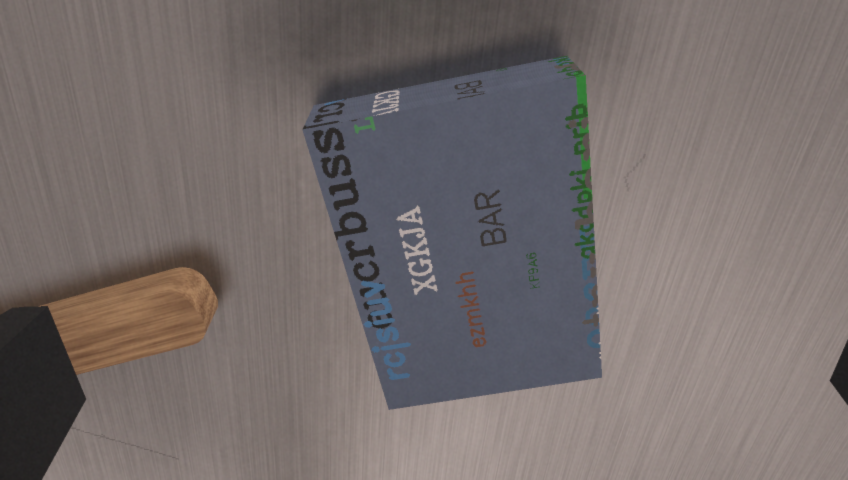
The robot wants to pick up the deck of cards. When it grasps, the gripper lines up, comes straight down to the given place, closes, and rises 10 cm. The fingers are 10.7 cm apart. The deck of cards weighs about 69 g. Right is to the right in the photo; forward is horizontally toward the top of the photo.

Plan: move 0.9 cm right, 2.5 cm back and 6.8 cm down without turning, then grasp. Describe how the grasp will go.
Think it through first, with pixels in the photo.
Open fingertips: (265, 253) and (681, 244)
Their height above the table: 0.8 cm
Way in: clear.
The fingers overlap it by 0.9 cm from their tips.
Width at the pads: 6.3 cm
Once gripped, the pads press on it about 10° from head-on.
Weight: about 69 g
Center of mass: (468, 251), 0.1 cm horizontally from the middle of where it's gripped
The pads can hold that.
Answer: It's held firmly, and lifts cleanly.

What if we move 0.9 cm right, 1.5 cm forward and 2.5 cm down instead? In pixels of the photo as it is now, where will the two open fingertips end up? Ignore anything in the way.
(176, 178) and (839, 163)

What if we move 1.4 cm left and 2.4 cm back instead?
(24, 472) and (707, 455)

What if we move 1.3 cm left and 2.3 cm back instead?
(30, 471) and (714, 454)

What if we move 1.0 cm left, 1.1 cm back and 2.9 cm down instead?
(107, 298) and (676, 284)
